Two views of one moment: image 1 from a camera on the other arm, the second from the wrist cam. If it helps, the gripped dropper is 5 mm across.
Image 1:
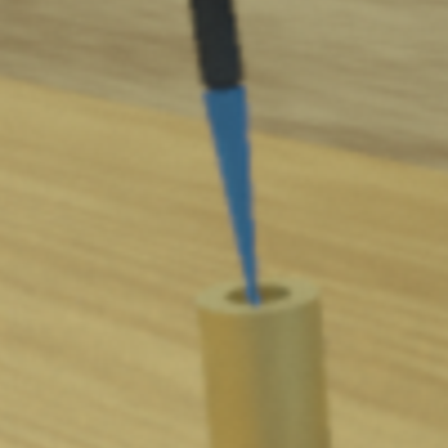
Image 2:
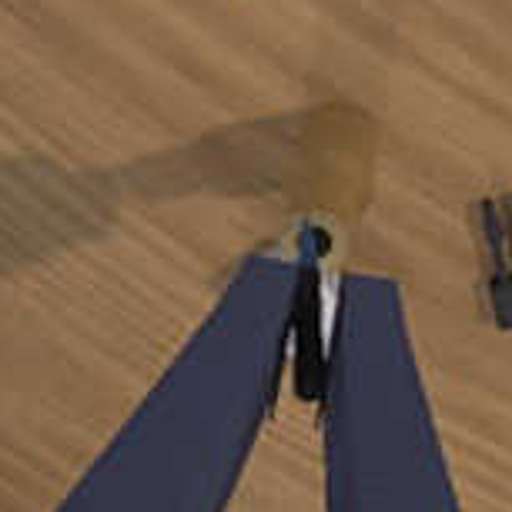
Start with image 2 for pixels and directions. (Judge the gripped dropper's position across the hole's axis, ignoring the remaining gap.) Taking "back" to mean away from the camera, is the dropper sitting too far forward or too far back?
too far forward

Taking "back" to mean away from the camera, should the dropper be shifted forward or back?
back

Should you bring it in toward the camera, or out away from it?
Out away from it

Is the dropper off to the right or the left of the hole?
It's off to the left.

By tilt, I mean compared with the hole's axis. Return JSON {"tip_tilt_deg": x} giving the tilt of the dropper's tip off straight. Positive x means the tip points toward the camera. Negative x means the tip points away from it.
{"tip_tilt_deg": 4}

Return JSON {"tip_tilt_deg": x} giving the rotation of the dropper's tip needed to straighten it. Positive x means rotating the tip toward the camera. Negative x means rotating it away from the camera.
{"tip_tilt_deg": -4}

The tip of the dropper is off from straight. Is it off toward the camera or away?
toward

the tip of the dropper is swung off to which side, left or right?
left
